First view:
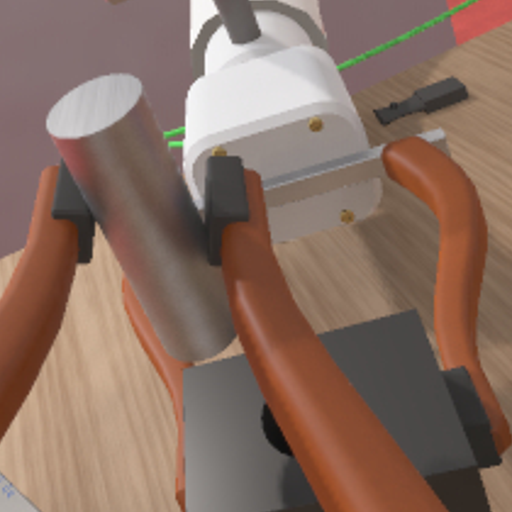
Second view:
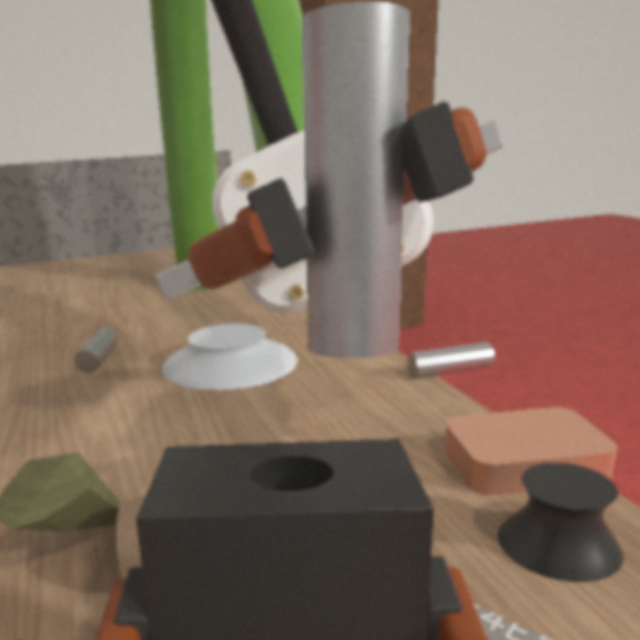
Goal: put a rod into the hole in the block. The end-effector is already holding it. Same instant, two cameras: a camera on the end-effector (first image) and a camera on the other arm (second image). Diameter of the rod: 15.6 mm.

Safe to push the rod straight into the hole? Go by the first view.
Not yet. Shift the rod 10 mm right and 6 mm towards the camera. Then push it straight in.

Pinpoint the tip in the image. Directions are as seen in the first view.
(201, 322)

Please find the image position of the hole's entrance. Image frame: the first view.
(302, 413)

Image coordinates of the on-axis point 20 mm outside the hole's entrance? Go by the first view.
(271, 342)

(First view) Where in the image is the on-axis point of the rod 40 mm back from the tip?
(116, 150)

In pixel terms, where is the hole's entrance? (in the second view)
(291, 472)

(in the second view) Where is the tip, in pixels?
(352, 347)

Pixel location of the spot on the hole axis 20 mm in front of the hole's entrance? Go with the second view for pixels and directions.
(288, 371)

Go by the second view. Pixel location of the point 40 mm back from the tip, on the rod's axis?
(354, 86)

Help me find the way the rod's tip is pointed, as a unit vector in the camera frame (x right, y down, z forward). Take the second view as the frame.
[0.03, 0.94, 0.34]

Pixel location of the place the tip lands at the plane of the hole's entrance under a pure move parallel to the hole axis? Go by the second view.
(352, 478)

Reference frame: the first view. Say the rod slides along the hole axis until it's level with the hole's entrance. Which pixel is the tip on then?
(243, 410)

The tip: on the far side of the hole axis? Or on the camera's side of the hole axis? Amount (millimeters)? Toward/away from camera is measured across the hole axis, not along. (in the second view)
Camera's side, 3 mm

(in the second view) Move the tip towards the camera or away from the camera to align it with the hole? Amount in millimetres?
Away, 3 mm
